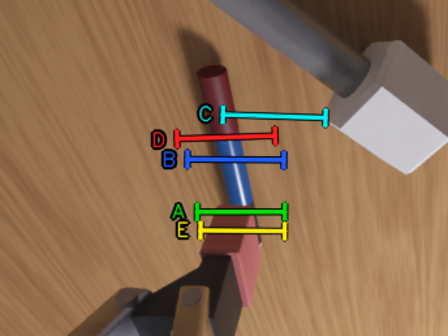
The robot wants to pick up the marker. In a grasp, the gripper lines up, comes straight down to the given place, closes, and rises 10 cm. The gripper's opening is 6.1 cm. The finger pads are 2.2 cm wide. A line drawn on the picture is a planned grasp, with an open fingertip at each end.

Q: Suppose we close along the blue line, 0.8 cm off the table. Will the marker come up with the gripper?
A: Yes
